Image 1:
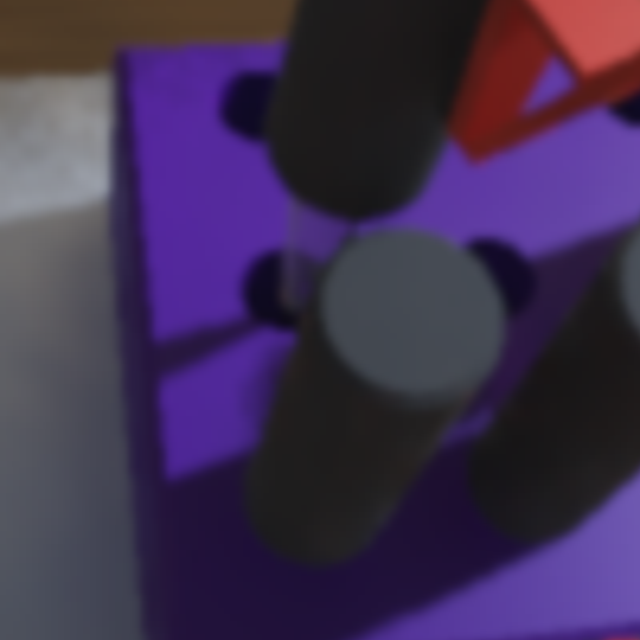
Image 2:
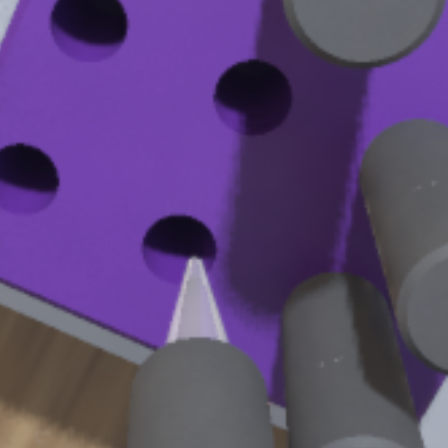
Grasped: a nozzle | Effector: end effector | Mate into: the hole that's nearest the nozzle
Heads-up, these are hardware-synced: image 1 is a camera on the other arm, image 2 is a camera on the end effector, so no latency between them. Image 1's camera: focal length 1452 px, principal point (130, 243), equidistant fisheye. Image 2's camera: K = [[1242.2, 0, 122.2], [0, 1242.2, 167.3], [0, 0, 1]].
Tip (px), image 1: (291, 301)
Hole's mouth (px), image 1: (286, 289)
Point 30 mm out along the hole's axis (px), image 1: (324, 163)
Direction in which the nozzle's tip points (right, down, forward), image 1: [-0.04, 0.40, 0.92]
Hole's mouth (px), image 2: (179, 249)
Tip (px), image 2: (195, 264)
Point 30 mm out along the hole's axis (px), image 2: (166, 333)
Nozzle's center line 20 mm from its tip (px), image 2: (196, 323)
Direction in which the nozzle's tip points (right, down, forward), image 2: [0.04, -0.32, 0.94]
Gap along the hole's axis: 2.7 mm
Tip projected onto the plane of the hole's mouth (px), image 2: (195, 257)
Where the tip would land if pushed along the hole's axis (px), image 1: (288, 311)
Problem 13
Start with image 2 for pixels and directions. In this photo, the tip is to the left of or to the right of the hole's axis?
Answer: Right
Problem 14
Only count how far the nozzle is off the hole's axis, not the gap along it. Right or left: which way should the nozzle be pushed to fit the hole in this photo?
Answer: It should be pushed to the left.
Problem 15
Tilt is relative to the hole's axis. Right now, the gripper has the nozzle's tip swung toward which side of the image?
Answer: Left
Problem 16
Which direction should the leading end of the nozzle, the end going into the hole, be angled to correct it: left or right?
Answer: right
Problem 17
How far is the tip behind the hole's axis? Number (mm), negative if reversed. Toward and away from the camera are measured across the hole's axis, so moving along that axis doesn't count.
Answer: +0.9
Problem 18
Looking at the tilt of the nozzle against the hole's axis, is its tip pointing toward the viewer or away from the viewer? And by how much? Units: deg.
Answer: Toward, 1 deg
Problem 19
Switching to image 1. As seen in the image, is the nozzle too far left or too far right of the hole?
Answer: Too far right
